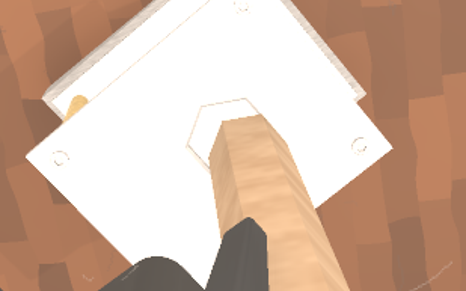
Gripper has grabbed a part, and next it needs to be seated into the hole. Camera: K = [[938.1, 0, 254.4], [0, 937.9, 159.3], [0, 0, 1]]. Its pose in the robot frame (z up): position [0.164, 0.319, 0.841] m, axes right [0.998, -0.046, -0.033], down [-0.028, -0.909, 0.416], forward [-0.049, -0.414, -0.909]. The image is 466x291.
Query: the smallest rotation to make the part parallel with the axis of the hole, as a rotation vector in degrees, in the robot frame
[1, -1, 0]
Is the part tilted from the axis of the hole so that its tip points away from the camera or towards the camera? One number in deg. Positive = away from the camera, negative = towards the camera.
1
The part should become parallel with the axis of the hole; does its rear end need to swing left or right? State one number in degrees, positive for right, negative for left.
-1
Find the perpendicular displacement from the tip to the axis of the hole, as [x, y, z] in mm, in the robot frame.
[-3.8, 2.8, 0.2]
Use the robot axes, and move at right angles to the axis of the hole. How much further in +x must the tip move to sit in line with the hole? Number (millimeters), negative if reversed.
-3.8
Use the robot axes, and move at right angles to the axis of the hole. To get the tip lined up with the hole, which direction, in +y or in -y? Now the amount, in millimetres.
2.8 mm +y
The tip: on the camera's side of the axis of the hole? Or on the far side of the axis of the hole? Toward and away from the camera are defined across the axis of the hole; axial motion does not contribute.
far side
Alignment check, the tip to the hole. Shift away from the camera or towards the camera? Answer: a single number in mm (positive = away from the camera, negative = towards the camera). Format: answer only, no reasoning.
-3.2
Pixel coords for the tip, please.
(247, 150)
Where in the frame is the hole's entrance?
(230, 139)
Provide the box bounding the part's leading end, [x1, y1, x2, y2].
[209, 114, 285, 184]
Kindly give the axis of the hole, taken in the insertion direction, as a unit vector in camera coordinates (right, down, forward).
[-0.08, -0.33, 0.94]
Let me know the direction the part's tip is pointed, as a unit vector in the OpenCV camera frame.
[-0.09, -0.31, 0.94]
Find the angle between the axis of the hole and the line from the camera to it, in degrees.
18
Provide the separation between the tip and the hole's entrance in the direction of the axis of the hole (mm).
0.4
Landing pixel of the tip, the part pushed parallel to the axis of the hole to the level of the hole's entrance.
(247, 149)
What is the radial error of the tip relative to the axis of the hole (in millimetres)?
4.7
